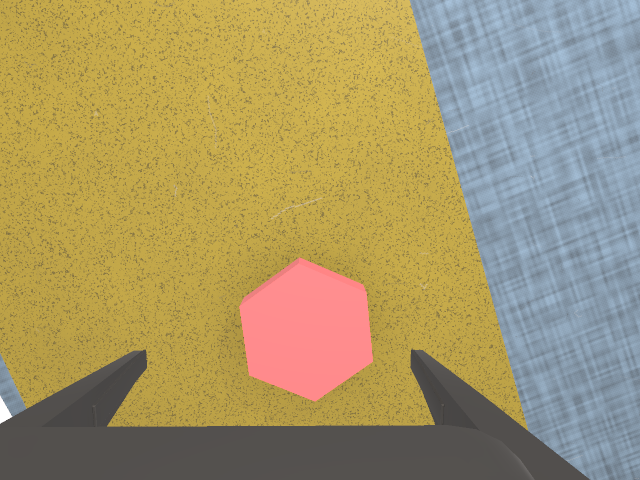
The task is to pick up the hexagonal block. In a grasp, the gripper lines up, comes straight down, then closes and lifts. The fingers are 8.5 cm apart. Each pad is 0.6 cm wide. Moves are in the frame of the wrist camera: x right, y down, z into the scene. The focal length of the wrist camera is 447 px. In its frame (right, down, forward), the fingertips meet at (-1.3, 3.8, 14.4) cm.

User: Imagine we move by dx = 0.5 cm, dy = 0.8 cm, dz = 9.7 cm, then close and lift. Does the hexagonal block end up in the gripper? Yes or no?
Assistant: Yes

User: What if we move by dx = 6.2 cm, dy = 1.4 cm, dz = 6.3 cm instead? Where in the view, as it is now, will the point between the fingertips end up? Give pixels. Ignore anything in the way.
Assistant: (424, 352)
